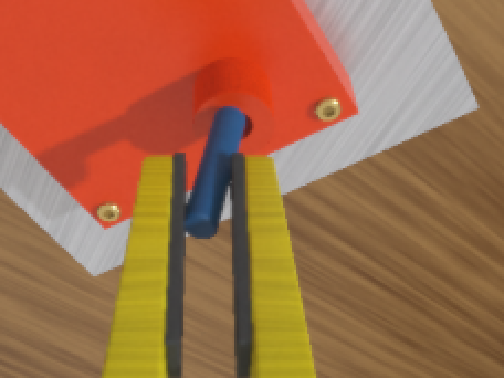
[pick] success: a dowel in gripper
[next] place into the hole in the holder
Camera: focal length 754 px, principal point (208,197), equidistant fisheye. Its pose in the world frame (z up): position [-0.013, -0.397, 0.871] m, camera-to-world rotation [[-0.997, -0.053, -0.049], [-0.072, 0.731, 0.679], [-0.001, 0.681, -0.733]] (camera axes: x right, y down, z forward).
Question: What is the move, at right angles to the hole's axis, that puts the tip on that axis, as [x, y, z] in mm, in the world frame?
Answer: [-1.1, 3.7, 0.0]

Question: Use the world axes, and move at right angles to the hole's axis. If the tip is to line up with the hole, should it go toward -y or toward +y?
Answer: +y

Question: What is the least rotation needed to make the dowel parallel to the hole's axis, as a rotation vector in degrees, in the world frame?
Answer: [2, -11, 0]

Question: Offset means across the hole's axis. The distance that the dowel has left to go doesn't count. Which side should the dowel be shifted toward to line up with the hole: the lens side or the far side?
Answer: the far side

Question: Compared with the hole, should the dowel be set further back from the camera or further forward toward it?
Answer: Further back

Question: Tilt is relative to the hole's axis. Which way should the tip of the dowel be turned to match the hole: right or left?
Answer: Left

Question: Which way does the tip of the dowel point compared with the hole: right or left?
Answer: Right

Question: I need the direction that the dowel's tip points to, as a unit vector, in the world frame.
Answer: [-0.19, -0.04, -0.98]
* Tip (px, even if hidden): (230,117)
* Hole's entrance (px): (233,126)
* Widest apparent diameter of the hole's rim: 38 px
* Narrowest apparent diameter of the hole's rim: 30 px
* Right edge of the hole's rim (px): (252,125)
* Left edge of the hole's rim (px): (214,127)
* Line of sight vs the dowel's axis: 39°
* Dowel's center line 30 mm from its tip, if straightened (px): (234,222)
